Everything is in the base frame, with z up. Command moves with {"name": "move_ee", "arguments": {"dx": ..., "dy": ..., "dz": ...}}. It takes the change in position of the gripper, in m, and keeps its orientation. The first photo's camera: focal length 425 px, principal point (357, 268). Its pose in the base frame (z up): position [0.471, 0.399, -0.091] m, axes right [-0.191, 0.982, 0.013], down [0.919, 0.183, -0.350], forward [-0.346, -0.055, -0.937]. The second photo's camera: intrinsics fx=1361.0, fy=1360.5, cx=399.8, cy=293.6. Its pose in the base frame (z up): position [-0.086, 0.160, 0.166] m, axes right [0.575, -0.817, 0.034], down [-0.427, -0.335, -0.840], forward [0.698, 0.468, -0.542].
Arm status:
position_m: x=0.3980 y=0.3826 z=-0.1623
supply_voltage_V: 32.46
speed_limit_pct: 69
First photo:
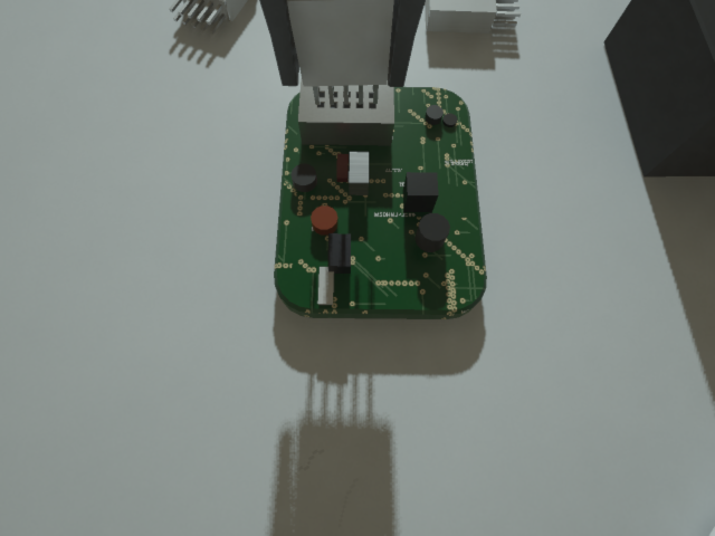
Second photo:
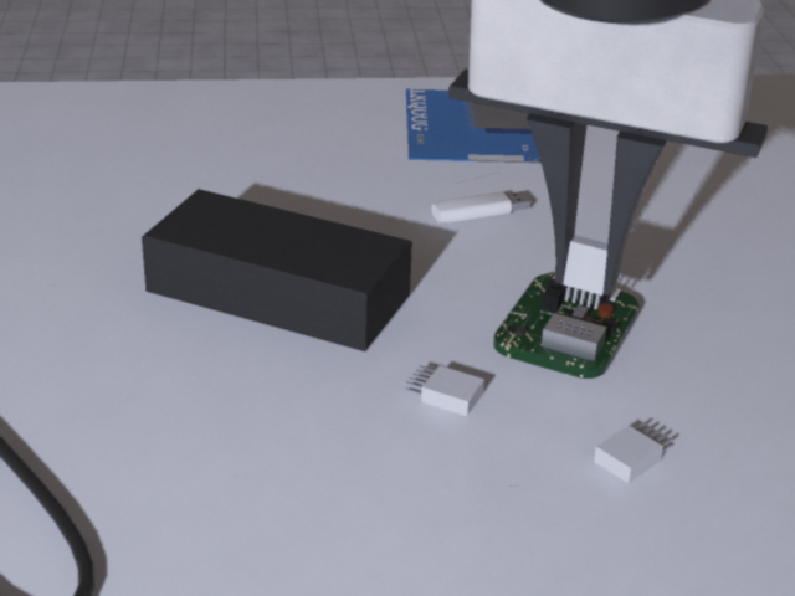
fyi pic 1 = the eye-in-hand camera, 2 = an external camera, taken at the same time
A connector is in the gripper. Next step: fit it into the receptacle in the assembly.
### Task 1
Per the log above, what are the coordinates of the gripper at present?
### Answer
x=0.3980 y=0.3826 z=-0.1623
